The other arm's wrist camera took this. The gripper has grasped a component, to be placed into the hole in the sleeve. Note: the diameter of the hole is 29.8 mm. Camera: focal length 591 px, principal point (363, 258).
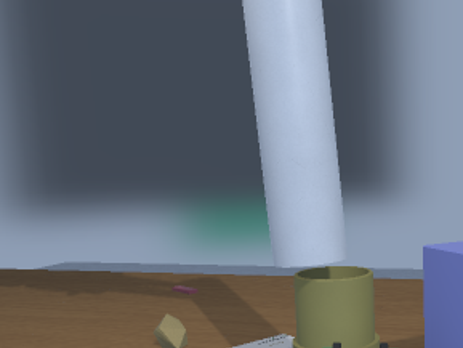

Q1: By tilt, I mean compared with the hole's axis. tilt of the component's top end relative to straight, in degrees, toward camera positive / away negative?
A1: -2°
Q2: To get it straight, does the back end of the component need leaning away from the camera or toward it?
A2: Toward the camera
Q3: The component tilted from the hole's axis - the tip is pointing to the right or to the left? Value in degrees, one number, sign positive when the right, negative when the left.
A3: 4
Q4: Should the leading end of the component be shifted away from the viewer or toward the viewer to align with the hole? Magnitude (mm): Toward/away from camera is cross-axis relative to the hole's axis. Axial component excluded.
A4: Hard to tell from this view: somewhere between 4 mm away and 20 mm away. A closer look or another angle would help.
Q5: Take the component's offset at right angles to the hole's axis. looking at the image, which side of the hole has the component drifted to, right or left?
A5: left
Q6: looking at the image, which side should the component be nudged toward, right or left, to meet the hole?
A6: right
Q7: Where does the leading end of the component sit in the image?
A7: (310, 261)
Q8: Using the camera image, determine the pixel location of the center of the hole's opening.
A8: (333, 272)
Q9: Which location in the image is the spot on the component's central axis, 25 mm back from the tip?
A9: (303, 198)
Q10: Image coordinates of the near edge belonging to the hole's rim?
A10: (334, 279)
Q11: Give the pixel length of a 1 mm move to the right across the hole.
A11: 2.4
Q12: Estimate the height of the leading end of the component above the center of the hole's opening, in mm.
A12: 7
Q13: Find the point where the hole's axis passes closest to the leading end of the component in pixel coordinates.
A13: (332, 256)
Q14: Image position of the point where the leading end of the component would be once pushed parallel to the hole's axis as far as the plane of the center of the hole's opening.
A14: (311, 277)
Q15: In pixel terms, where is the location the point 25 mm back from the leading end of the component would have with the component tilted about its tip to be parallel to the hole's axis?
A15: (307, 197)
